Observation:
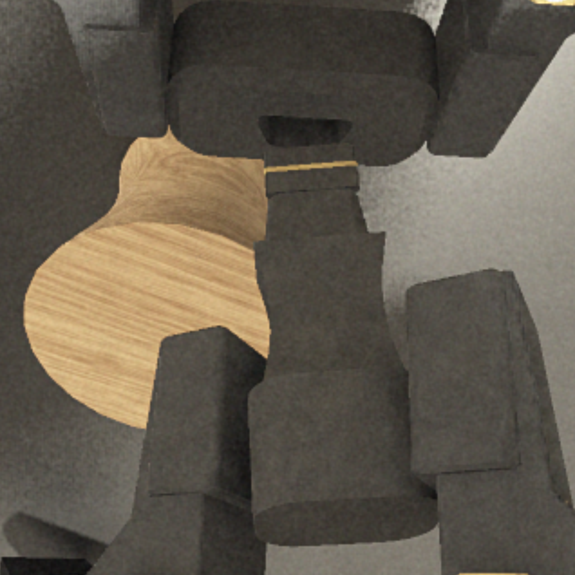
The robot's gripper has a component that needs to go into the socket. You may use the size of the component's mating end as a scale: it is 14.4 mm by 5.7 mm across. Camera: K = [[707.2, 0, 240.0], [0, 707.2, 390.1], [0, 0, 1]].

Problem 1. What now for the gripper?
Swing the component's rear end 5 deg left and 7 deg farther from the camera, pivoting on its tip. Roll it 6 deg clockwise, as seen from its rear end. Move the component 1 mm left and 4 mm farther from the camera. Then slide it straight in.
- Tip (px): (308, 159)
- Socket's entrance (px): (303, 133)
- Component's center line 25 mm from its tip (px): (321, 284)
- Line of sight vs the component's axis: 44 deg
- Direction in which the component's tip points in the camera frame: [-0.03, -0.88, 0.47]
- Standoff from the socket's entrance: 9 mm
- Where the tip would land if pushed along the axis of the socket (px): (309, 115)
